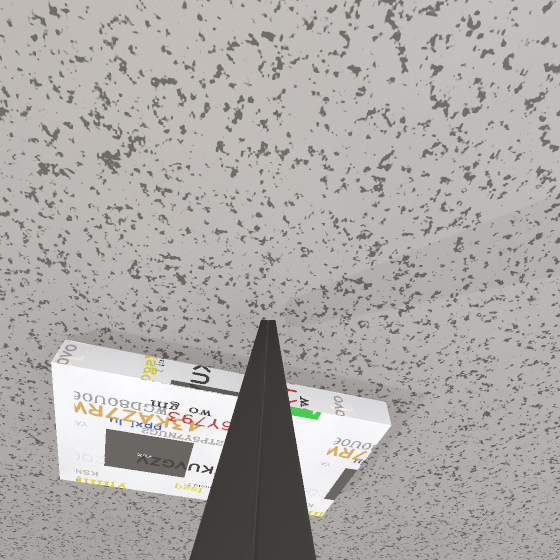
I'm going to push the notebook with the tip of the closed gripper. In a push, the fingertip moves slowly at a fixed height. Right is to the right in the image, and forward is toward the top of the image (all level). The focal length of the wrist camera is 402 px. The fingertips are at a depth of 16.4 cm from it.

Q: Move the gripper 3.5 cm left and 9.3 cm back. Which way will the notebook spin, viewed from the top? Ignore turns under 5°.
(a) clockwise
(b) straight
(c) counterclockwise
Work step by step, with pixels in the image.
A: The push goes from (269, 330) to (206, 454).
In the image, it goes mostly down.
The center of mass is at (214, 442).
The push's line passes through the center of mass.
Pushing down, through the center of mass, slides it with almost no turn.
Answer: b

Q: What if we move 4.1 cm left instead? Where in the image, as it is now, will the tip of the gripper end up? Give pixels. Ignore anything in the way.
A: (168, 329)

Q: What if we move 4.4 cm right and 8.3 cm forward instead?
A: (418, 117)

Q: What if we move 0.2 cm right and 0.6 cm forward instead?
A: (273, 319)
